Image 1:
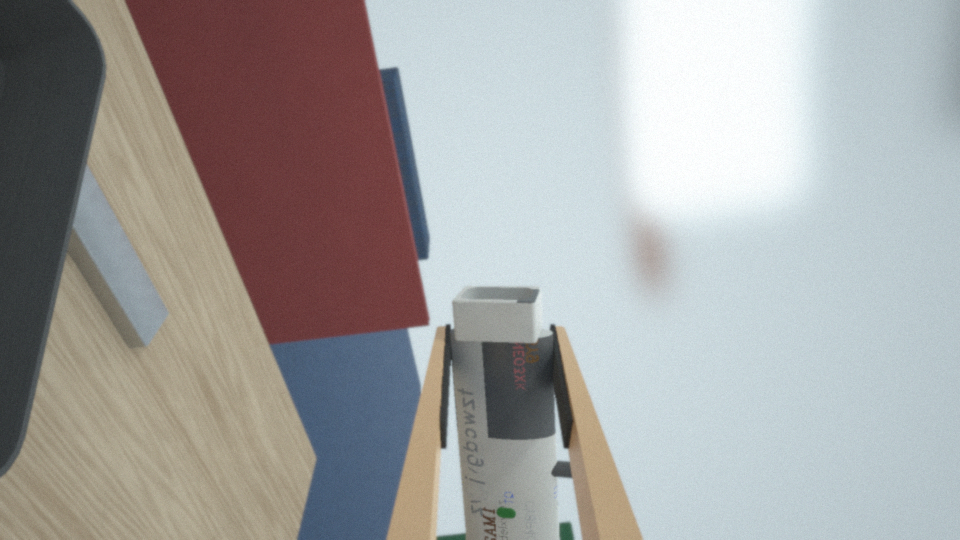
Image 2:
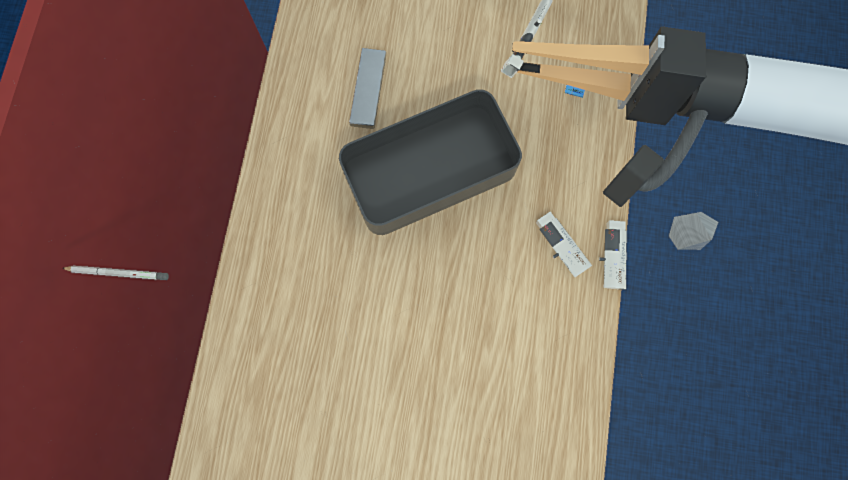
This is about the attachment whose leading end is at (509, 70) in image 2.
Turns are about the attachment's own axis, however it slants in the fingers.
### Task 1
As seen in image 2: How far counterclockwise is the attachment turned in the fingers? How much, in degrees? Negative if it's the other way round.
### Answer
-14

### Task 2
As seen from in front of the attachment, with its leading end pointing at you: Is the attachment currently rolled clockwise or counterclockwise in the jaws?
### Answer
clockwise
